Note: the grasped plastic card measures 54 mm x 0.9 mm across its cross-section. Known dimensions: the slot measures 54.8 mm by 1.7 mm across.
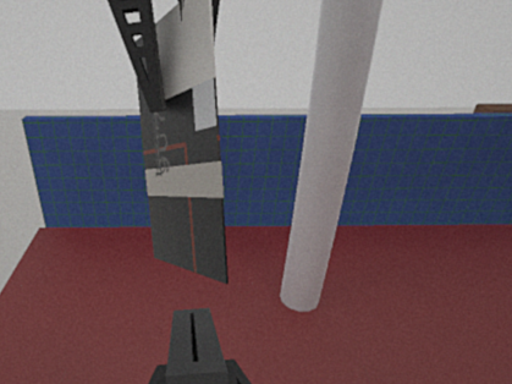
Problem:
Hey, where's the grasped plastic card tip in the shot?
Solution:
(185, 269)
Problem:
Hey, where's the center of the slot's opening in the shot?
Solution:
(193, 332)
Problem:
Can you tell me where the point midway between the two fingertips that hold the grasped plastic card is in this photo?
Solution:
(177, 107)
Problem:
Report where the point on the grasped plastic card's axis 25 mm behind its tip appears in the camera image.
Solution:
(179, 201)
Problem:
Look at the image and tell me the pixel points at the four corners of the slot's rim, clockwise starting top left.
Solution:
(189, 313), (193, 313), (198, 360), (192, 361)
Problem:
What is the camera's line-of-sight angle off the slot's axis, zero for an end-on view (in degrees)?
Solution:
73
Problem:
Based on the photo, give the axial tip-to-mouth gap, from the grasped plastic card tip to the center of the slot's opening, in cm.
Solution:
1.97
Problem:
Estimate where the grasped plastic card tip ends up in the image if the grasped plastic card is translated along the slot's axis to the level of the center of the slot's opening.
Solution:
(189, 320)
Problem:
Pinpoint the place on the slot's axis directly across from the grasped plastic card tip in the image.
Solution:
(188, 274)
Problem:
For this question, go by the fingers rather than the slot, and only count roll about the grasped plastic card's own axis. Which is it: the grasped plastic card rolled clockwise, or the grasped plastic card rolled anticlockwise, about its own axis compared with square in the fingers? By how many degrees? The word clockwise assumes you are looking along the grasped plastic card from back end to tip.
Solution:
28° anticlockwise
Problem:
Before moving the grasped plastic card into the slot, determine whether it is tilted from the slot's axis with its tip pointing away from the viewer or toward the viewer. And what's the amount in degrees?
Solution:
7° away
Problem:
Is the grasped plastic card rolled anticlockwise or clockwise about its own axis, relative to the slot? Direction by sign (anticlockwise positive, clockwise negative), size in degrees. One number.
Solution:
29
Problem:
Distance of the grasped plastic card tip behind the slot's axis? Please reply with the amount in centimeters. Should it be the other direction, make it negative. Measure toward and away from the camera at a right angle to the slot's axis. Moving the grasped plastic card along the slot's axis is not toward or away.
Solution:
1.53
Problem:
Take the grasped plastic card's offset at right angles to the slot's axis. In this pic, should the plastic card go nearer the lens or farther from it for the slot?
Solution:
Nearer
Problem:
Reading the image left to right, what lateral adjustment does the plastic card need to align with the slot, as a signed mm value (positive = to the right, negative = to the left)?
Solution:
+1.0 mm
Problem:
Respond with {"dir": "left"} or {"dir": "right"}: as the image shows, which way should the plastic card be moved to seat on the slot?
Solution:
{"dir": "right"}
